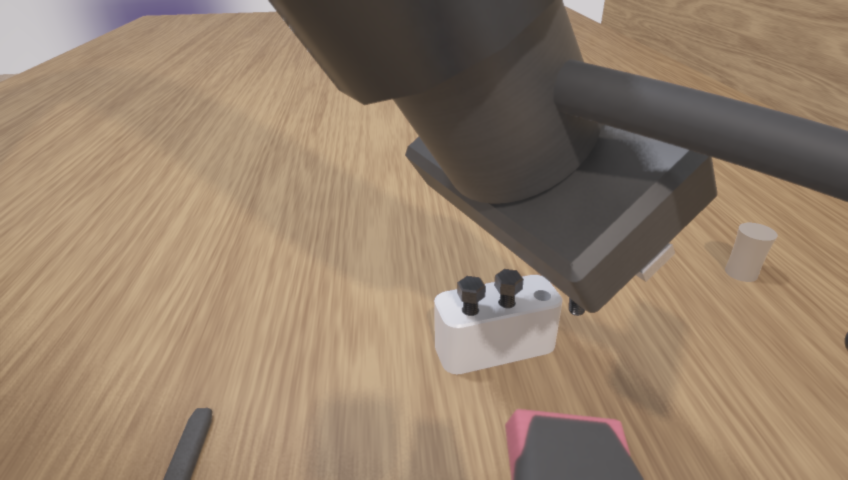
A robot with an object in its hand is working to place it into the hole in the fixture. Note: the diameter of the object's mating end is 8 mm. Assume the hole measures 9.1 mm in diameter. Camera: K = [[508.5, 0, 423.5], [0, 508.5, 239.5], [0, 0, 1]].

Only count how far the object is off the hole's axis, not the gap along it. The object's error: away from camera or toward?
Toward the camera.
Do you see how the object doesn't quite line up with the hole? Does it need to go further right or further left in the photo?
It needs to go further left.
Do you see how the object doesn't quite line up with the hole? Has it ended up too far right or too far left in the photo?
It's ended up too far right.
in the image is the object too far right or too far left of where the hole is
too far right
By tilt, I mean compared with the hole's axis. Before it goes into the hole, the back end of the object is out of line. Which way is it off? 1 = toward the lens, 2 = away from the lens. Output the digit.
1
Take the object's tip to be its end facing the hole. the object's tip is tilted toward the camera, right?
no
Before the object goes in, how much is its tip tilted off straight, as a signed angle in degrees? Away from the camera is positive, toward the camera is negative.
+9°
